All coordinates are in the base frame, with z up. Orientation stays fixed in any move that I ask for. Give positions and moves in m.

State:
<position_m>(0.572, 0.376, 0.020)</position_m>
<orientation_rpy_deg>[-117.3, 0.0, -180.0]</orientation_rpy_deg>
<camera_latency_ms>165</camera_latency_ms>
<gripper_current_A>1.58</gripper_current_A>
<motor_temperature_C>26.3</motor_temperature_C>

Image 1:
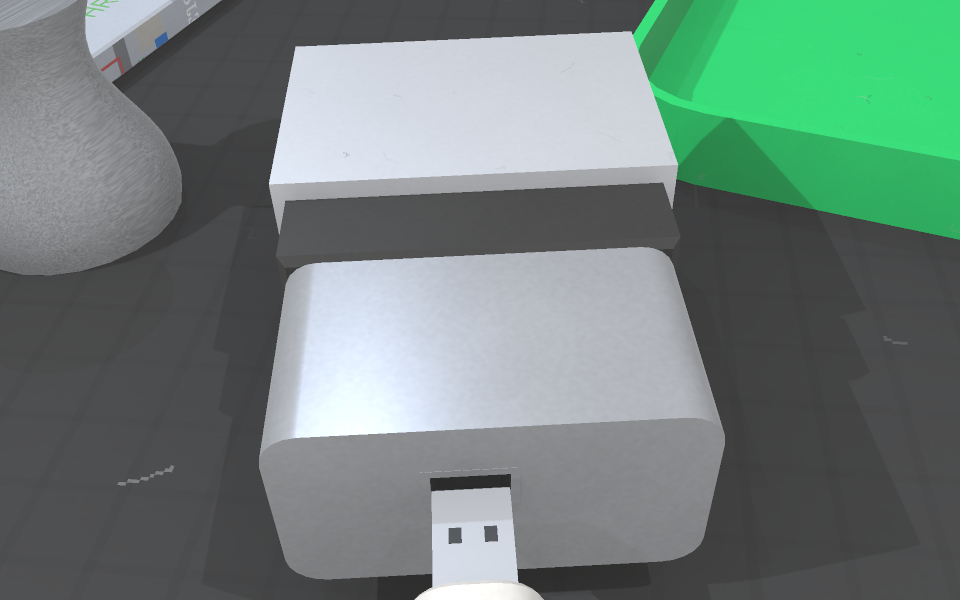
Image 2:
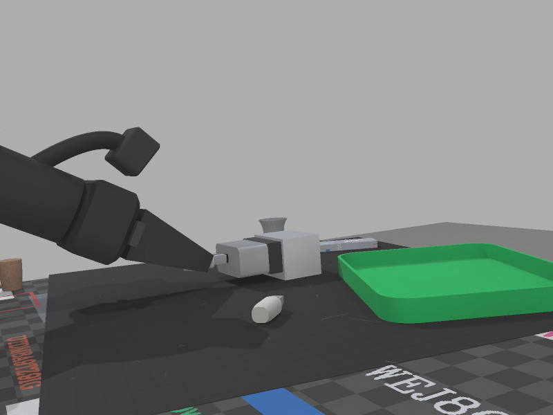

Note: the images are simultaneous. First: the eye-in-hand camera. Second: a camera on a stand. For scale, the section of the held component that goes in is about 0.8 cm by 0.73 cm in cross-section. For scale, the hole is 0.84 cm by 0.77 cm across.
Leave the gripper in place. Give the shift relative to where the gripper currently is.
(0.000, 0.000, 0.000)
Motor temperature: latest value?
26.3 C
